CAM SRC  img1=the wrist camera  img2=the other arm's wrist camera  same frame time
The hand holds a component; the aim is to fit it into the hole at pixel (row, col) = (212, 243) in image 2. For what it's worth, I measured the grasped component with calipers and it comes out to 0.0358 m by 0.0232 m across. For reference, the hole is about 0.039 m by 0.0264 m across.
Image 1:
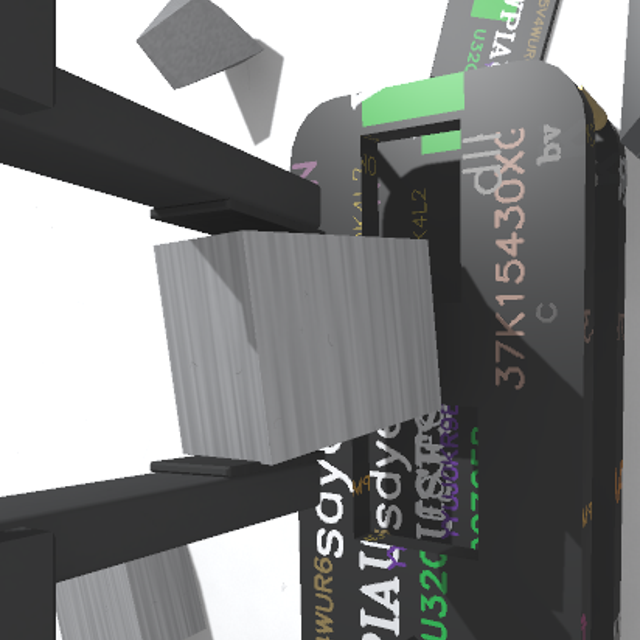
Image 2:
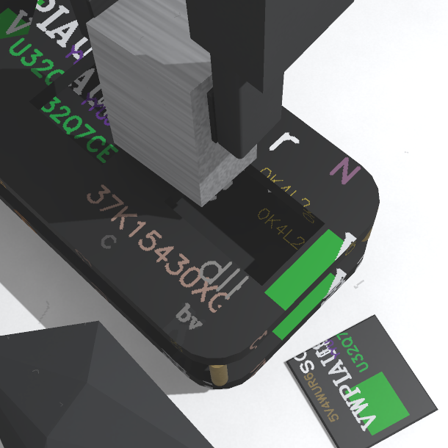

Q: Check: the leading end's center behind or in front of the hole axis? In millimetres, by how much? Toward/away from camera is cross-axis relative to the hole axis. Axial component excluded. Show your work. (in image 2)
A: Image 2: leading end at (184, 150), hole at (243, 212)
Image 1: leading end at (392, 327), hole at (409, 216)
Let g be the gap along the axis, d the offset away from image 2's camera, and s the offset to the right in image 2
s ≈ -15.4 mm
In image 2 it looks 18.6 mm out along the axis: 0.47 g + 0.88 d + 0.06 s = 18.6
In image 1 it looks 24.1 mm across the axis (down is positive): 0.92 d - 0.4 s = 24.1
Solving: g = 5.0 mm, d = 19.5 mm
So: 19.5 mm behind
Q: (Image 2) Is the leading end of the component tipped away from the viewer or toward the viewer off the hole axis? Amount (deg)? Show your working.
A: If it were straight, the component would be seen about 33° from end-on
It's seen about 40° from end-on
Its tail end leans 40 - 33 = 7° away from the viewer, so its leading end points toward the viewer
So: 7° toward
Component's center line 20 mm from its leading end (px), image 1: (325, 336)
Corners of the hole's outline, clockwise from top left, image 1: (360, 135), (460, 118), (461, 302), (363, 305)
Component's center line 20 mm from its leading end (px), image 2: (178, 102)
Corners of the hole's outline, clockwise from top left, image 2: (163, 201), (226, 144), (325, 223), (261, 286)
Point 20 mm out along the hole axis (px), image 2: (242, 176)
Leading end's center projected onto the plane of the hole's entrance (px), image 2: (185, 159)
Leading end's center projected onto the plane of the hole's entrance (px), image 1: (405, 327)
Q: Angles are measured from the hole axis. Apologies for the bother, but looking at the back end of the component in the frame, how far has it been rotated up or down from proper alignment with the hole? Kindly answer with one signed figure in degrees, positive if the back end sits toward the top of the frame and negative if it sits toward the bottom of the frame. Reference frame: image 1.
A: -6°
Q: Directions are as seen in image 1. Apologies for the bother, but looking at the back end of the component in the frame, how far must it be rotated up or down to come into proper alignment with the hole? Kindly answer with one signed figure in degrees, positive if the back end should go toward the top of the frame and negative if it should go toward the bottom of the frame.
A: +6°
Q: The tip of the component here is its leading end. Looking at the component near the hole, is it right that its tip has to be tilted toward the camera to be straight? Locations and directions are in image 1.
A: No
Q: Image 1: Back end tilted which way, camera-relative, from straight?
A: Away from the camera.
